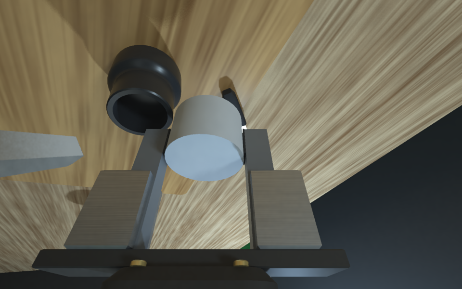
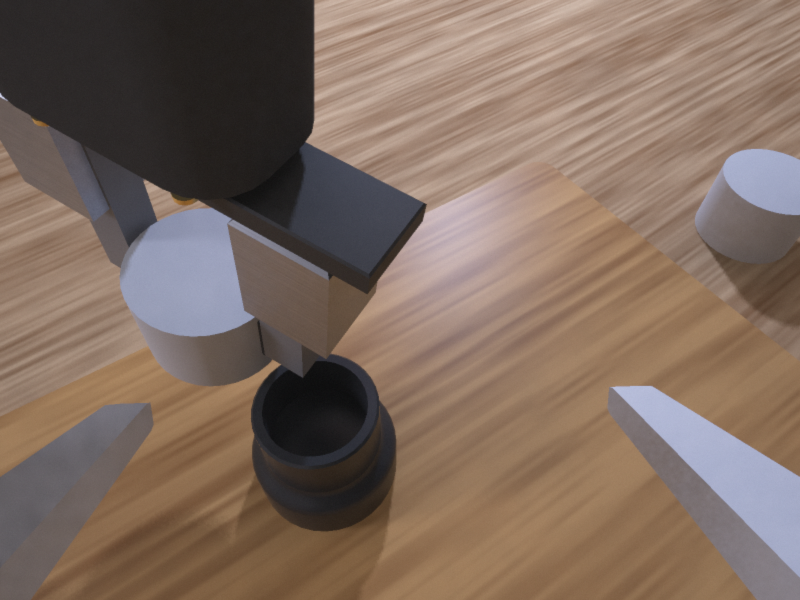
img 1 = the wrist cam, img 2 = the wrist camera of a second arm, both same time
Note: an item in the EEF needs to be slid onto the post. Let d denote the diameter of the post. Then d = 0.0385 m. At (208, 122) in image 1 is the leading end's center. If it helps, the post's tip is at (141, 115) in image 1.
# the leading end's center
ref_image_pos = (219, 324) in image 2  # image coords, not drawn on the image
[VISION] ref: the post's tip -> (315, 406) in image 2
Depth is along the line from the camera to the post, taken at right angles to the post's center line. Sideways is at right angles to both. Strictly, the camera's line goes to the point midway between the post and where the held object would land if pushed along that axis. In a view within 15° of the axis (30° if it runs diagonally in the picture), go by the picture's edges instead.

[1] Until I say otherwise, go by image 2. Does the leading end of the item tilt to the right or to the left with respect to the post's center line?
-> left
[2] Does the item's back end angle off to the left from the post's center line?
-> no
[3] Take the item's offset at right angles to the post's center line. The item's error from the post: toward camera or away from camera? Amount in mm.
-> Away from camera, 37 mm.
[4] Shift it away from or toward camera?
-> Toward
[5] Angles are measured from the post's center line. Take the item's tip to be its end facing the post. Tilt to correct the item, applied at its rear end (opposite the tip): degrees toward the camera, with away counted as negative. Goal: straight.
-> -7°
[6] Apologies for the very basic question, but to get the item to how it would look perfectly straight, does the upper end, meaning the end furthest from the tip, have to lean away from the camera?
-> Yes
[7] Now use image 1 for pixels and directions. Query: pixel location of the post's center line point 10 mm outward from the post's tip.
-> (139, 126)
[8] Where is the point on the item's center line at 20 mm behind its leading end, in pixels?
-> (206, 145)
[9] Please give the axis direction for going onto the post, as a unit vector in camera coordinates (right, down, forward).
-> [-0.14, -0.76, 0.63]
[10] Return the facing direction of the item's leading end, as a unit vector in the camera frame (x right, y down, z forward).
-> [0.00, -0.76, 0.65]
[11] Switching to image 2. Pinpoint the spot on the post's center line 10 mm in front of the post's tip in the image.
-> (311, 389)
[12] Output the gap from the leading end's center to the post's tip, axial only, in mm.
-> 5 mm
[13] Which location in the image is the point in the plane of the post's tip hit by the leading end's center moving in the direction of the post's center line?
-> (223, 333)
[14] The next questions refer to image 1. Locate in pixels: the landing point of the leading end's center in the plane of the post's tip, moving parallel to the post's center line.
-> (207, 117)
